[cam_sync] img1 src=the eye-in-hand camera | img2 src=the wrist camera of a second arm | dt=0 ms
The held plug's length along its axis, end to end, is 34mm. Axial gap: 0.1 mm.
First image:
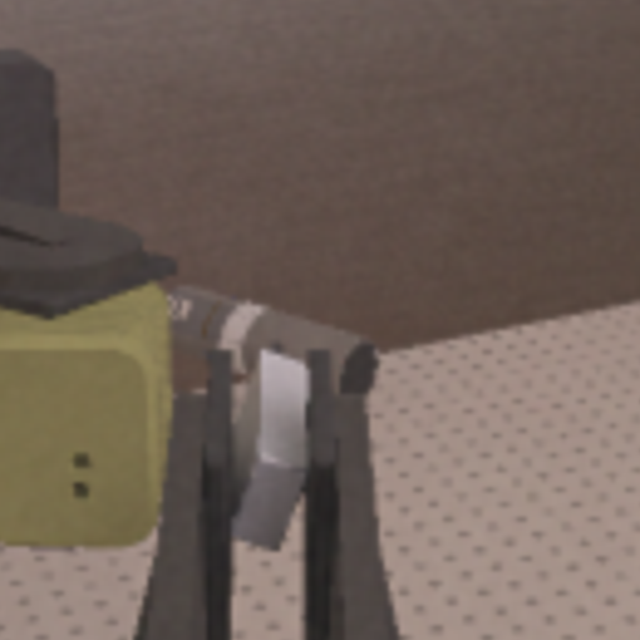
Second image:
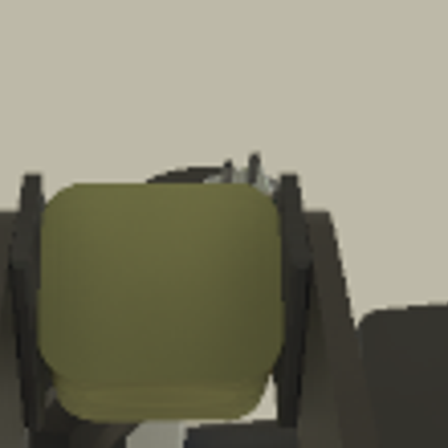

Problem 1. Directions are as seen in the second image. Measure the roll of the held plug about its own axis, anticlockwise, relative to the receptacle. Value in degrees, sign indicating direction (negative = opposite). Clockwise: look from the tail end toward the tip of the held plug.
-19
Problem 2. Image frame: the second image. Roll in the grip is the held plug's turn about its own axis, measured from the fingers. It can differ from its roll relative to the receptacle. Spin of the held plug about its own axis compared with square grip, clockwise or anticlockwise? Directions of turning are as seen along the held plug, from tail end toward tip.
clockwise
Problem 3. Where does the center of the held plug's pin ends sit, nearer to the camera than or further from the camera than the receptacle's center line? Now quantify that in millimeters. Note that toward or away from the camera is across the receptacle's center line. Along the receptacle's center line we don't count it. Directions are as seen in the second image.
further, 20.9 mm
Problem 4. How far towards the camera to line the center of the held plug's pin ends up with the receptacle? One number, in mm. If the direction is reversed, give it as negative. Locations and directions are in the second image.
20.9
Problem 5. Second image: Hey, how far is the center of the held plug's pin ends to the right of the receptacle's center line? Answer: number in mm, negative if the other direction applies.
12.0
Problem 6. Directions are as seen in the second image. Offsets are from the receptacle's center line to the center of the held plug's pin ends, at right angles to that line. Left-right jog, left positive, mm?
12.0 mm
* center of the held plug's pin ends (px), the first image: (270, 362)
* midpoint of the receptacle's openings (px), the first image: (80, 477)
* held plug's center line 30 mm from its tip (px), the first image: (269, 484)
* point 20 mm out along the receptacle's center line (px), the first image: (56, 564)
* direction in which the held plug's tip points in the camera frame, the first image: [-0.01, -0.36, 0.93]
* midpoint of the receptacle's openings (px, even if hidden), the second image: (132, 317)
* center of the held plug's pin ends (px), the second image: (242, 160)
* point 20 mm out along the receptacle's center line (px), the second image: (135, 356)
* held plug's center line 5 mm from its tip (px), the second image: (239, 175)
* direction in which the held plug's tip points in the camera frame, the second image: [0.00, -0.35, -0.94]
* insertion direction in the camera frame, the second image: [0.00, -0.35, -0.94]
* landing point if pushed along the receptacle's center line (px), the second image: (242, 159)
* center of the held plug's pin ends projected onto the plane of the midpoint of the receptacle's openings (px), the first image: (270, 361)
